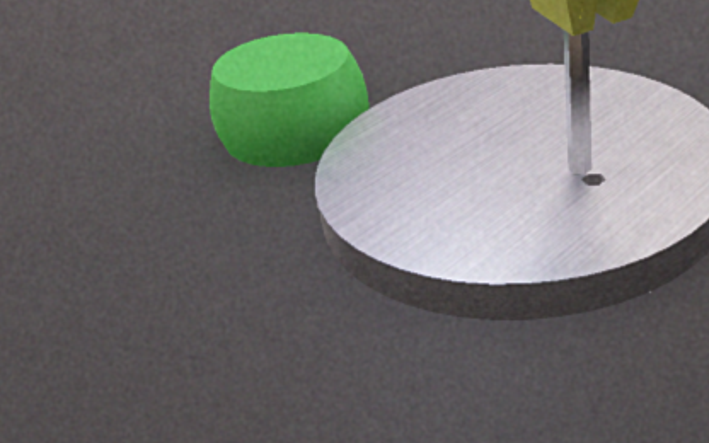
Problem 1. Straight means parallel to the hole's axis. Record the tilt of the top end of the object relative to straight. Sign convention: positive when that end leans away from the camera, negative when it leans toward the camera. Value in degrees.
3°
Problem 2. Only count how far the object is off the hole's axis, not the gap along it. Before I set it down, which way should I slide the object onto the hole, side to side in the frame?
Right
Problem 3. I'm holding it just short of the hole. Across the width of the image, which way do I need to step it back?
To the right.
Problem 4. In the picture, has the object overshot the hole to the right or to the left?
It has overshot to the left.
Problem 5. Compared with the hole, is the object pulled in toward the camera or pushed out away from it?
Pushed out
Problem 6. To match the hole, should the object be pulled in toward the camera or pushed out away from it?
Pulled in
